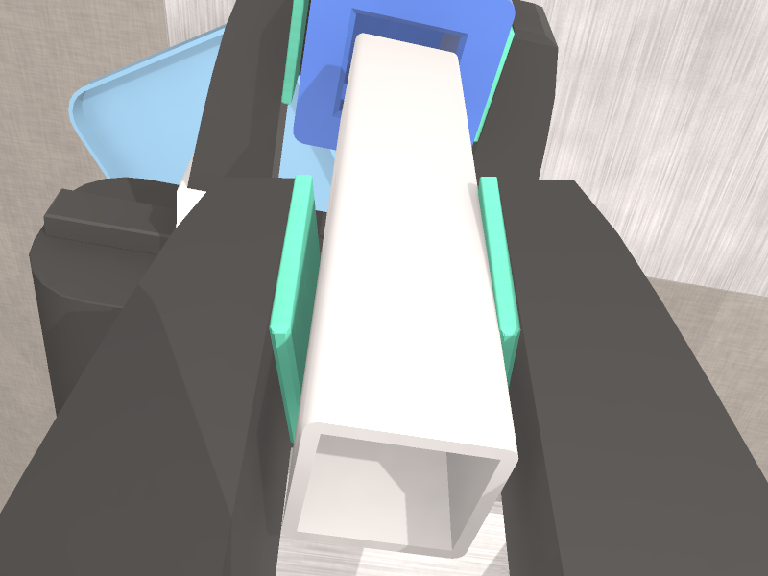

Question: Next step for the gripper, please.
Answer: It's lined up and straight, so guide it straight in.

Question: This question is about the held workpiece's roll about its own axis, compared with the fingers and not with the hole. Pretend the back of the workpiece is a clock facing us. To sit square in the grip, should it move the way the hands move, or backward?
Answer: It should move backward, 12.1°.

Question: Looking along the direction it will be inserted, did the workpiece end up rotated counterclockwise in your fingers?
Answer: No
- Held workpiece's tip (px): [397, 91]
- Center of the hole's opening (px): [397, 76]
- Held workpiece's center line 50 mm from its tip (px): [394, 324]
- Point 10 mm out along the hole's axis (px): [397, 106]
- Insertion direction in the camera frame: [0.01, -0.64, 0.77]
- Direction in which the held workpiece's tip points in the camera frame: [0.02, -0.65, 0.76]
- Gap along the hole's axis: 5.3 mm
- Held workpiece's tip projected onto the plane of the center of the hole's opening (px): [397, 76]
